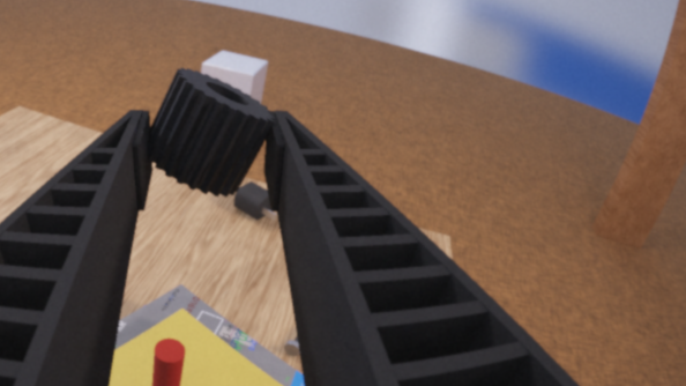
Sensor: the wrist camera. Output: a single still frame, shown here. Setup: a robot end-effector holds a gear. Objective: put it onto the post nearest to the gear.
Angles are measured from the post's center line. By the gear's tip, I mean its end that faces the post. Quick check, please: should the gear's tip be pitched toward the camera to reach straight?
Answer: No
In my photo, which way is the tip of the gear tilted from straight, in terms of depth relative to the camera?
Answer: Toward the camera
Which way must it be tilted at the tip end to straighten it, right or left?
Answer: right
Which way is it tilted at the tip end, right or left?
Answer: left
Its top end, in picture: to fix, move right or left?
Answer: left
